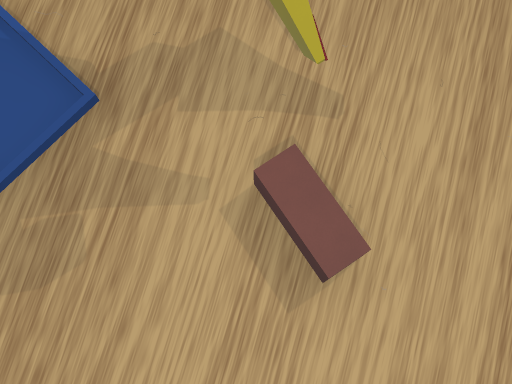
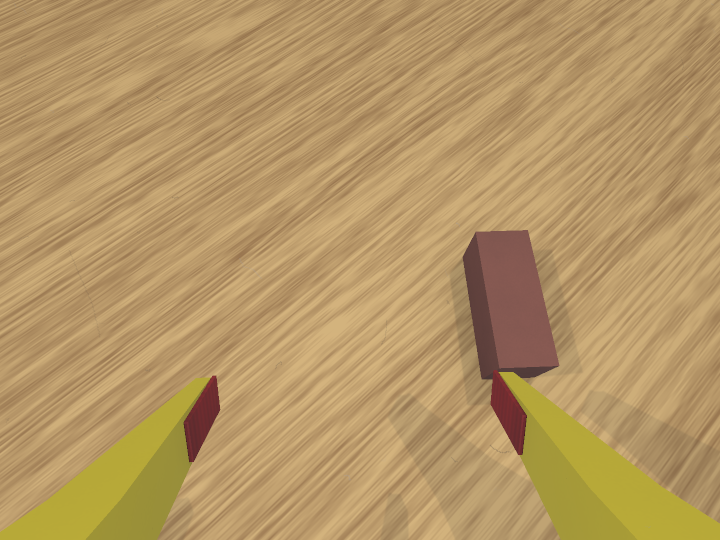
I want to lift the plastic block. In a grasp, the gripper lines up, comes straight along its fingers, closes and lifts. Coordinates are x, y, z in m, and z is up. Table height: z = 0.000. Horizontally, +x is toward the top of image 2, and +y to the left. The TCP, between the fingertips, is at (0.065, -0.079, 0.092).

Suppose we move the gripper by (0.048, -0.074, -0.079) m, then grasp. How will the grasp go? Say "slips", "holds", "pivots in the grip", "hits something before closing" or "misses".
holds
